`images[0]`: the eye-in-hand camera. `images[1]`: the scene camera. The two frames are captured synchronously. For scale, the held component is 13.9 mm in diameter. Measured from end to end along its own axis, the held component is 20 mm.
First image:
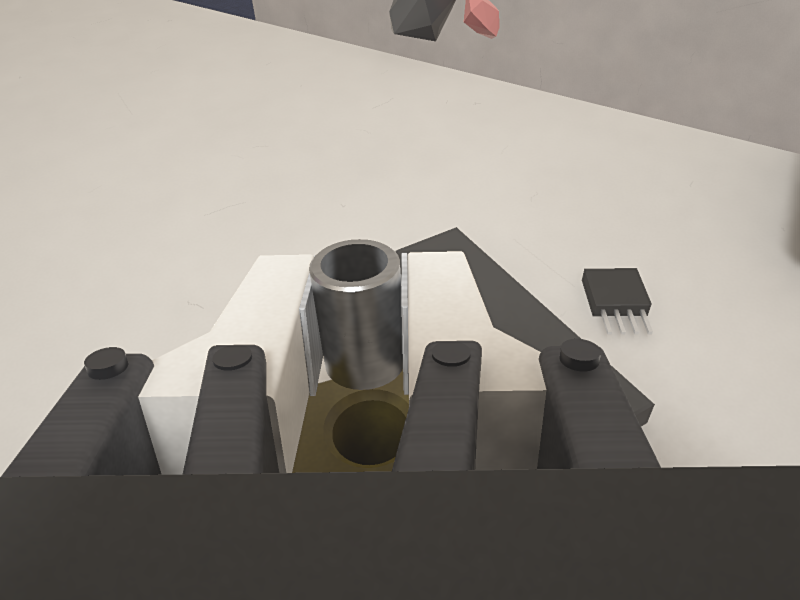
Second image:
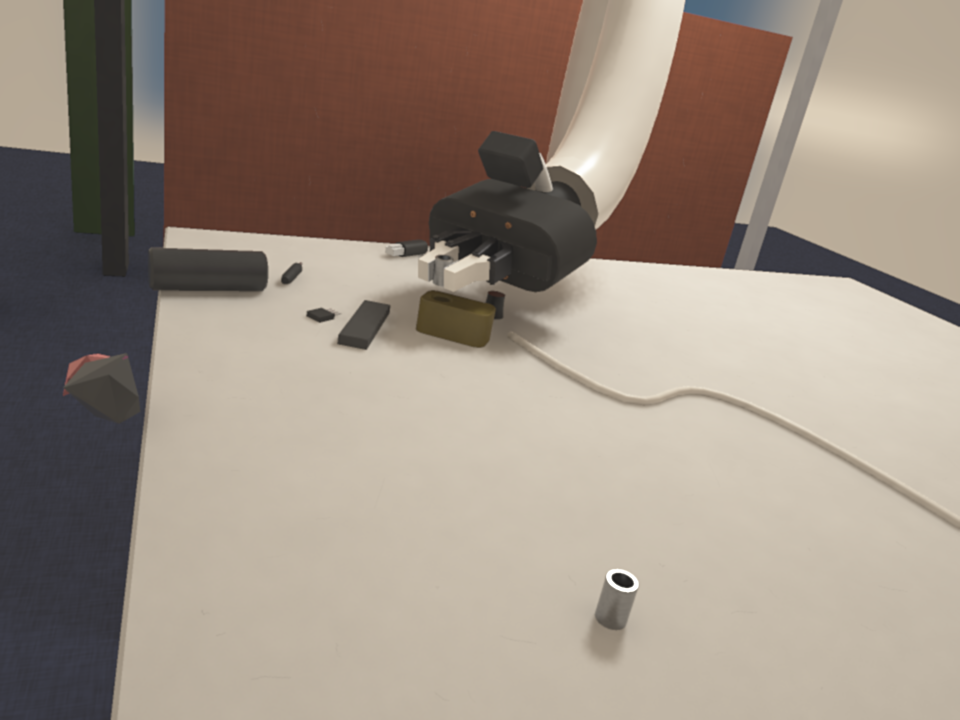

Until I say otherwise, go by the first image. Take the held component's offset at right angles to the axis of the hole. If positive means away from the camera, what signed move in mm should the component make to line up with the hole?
-4.2 mm
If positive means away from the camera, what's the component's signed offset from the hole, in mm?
+4.2 mm
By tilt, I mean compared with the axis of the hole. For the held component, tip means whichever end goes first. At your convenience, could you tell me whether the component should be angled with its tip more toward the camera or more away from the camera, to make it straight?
Away
